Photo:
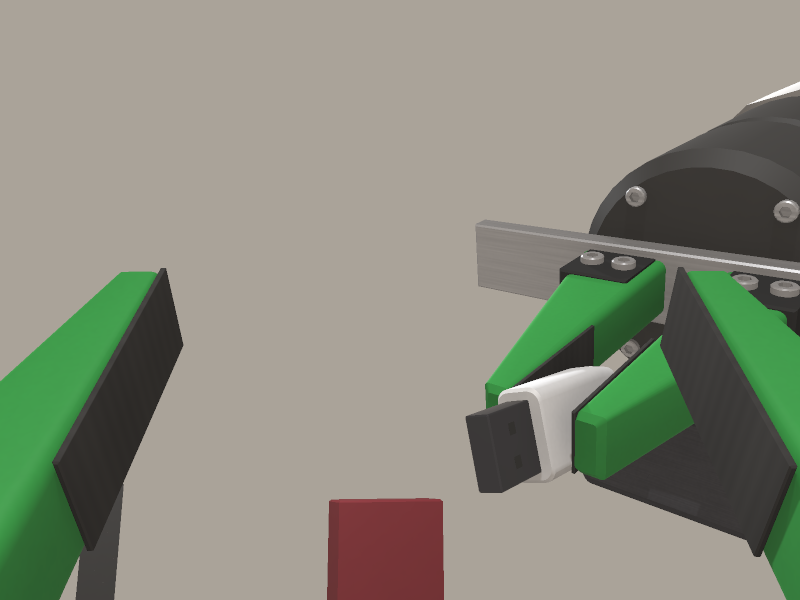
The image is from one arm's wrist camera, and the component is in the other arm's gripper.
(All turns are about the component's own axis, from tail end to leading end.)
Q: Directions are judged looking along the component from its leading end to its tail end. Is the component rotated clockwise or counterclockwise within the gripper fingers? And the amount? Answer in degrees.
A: 20 degrees counterclockwise
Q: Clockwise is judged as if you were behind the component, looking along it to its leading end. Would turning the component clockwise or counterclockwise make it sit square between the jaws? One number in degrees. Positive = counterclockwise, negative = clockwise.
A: +20
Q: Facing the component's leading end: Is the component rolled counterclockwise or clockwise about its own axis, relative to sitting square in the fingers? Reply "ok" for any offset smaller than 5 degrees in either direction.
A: Counterclockwise
